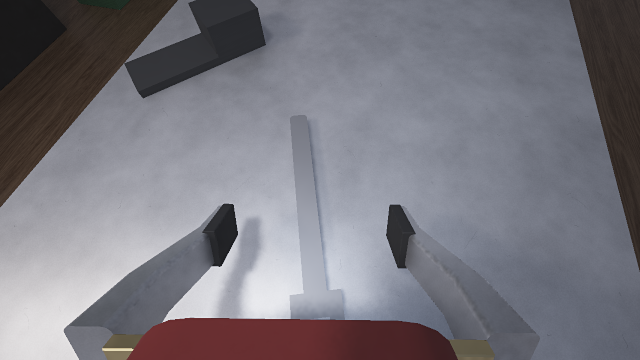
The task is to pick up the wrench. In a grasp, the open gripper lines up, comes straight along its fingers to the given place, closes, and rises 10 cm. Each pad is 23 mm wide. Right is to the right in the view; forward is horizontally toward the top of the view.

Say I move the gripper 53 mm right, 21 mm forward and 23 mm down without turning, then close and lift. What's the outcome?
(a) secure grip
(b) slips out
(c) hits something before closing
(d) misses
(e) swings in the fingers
c
